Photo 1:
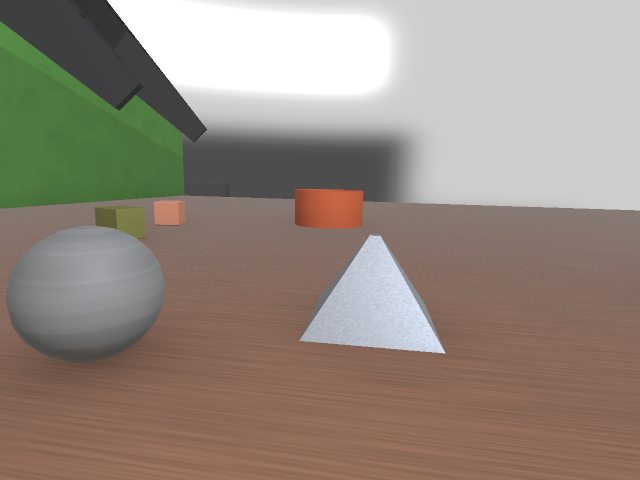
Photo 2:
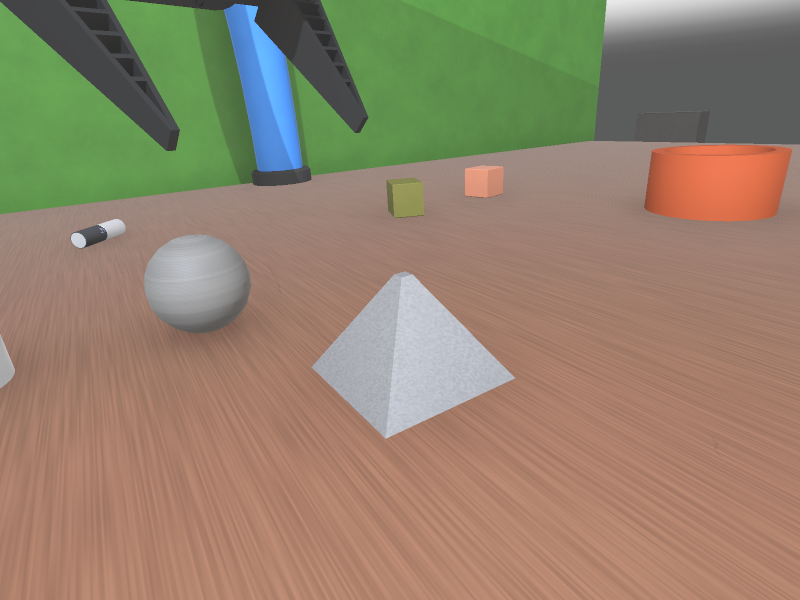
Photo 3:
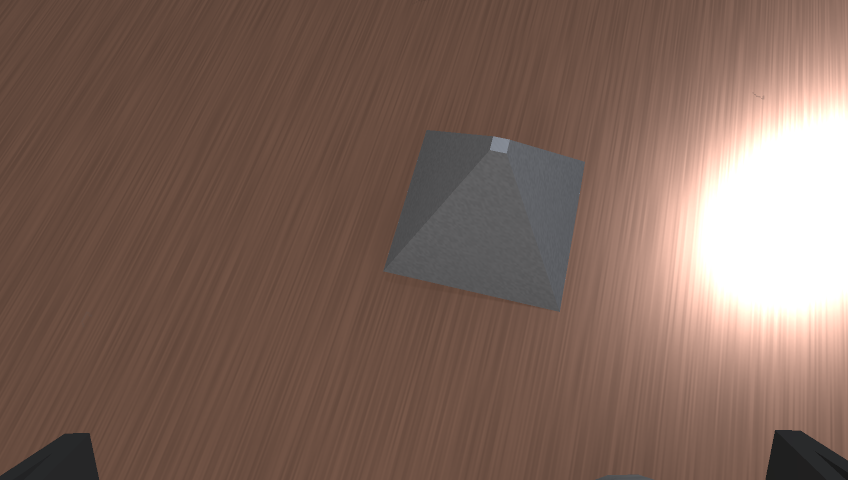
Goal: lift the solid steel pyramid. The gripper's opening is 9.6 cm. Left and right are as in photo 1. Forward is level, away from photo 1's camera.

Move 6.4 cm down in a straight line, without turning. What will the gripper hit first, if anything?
The ball
